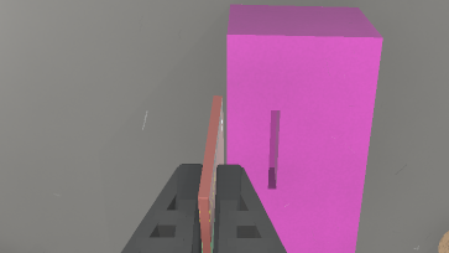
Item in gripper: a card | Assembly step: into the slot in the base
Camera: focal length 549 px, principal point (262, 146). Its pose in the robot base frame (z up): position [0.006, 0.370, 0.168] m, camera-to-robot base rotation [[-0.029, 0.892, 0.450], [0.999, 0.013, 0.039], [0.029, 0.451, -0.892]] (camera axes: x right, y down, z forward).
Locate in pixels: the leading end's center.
(219, 134)
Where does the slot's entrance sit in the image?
(273, 151)
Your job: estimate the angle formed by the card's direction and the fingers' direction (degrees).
10°
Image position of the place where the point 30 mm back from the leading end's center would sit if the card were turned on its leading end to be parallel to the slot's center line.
(213, 200)
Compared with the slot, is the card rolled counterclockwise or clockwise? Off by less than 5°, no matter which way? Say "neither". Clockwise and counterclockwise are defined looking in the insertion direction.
neither
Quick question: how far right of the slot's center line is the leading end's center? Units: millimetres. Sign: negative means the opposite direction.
-14.1
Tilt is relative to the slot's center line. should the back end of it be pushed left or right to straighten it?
right
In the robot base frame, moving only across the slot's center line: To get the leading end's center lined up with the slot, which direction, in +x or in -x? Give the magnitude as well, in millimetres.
+x, 11.0 mm
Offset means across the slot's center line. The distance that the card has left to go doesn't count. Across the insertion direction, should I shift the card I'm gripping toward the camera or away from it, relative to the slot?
I should shift it away from the camera.
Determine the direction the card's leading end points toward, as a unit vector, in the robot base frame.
[-0.26, 0.05, -0.96]
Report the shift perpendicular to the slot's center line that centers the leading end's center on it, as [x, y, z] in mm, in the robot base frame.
[11.0, 14.5, 0.0]
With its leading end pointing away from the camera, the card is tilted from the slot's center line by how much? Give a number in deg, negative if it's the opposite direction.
-15
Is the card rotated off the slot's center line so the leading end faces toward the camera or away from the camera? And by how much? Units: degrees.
toward, 15°
